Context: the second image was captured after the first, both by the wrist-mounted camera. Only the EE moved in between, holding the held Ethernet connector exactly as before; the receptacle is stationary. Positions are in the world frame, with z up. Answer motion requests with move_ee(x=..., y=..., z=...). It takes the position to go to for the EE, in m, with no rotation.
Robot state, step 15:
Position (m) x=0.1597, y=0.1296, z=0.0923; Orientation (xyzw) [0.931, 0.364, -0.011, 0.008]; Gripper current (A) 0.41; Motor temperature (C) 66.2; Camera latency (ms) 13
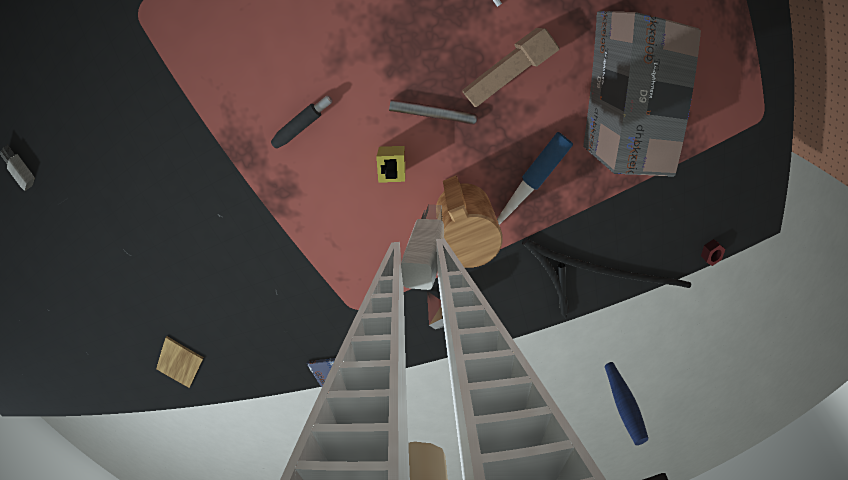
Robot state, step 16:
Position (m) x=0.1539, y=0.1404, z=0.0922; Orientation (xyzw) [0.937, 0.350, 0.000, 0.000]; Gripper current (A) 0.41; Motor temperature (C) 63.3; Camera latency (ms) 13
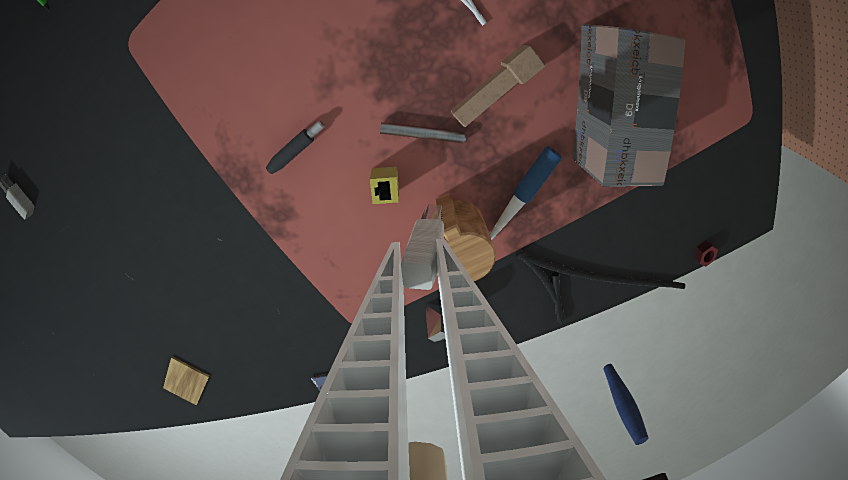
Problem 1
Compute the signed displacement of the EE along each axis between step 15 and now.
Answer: x=-0.0058, y=0.0108, z=-0.0001

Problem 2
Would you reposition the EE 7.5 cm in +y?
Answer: move_ee(x=0.1539, y=0.2154, z=0.0922)
